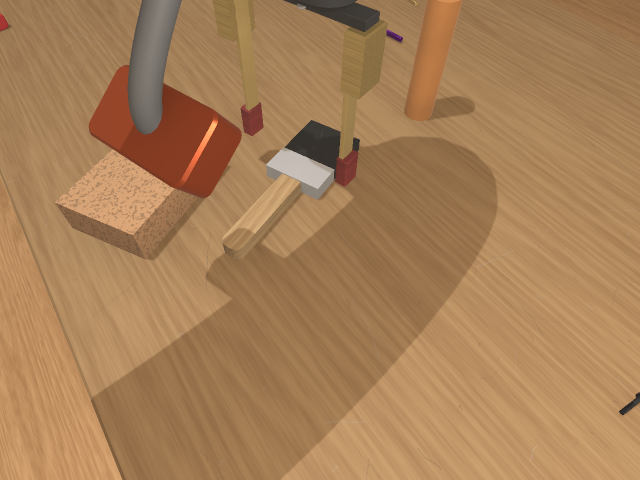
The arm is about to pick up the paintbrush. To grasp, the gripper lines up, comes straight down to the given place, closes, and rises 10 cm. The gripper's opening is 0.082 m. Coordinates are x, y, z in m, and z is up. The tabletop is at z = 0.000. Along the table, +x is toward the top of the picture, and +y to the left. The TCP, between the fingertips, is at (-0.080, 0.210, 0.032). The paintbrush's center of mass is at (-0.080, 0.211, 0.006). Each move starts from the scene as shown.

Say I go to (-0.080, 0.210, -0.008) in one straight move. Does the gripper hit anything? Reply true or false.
true

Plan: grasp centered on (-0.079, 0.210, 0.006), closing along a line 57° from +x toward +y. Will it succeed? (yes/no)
yes

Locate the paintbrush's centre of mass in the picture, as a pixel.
(297, 176)

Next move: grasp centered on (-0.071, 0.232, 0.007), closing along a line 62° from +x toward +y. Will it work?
No

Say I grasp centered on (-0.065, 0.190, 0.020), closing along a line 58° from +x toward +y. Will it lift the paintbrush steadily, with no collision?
No

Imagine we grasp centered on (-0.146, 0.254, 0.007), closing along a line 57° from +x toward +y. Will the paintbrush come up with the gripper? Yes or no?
Yes

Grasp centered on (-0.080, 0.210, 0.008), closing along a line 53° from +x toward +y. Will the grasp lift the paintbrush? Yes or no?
Yes

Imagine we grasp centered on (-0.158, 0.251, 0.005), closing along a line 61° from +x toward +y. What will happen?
It's held firmly, and lifts cleanly.

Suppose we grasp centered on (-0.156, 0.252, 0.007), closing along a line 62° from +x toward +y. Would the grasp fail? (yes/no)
no

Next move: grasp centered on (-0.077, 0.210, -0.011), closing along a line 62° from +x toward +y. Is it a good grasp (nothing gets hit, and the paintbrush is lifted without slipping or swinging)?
No.

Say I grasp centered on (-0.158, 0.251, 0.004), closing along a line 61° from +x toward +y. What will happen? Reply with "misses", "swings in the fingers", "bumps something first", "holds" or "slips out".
holds

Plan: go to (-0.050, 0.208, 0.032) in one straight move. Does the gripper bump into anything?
No.
